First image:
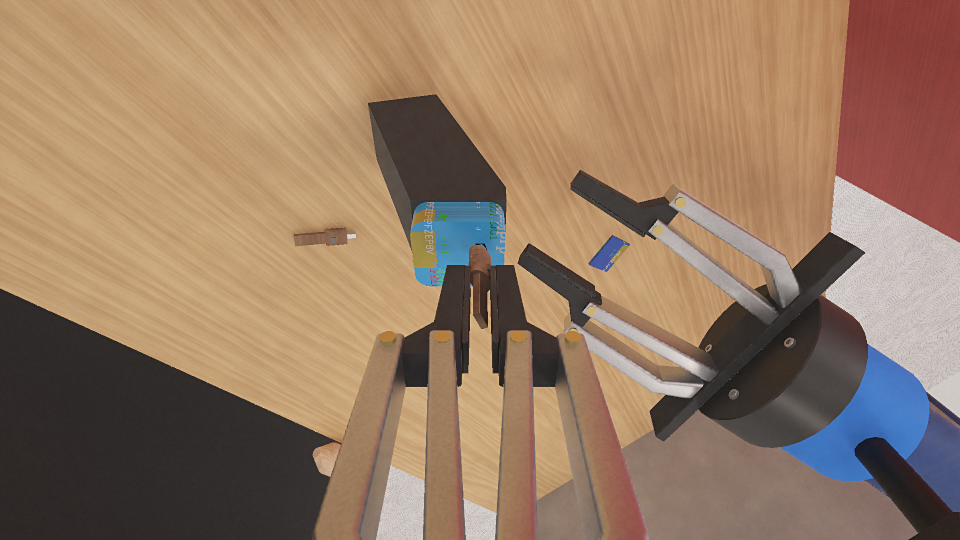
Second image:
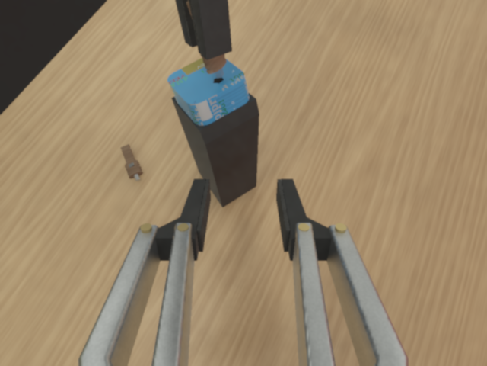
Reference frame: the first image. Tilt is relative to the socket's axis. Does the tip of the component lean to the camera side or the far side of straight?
It leans to the camera side, by 2°.
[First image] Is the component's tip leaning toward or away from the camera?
It's leaning toward the camera.
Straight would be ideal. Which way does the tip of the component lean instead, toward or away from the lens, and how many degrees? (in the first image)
Toward the lens, 2°
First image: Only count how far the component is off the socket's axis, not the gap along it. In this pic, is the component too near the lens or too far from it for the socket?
Too near
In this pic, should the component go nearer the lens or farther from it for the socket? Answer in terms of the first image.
Farther
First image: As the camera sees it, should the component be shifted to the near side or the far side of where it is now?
the far side
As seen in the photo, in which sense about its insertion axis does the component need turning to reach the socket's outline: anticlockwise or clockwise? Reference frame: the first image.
clockwise
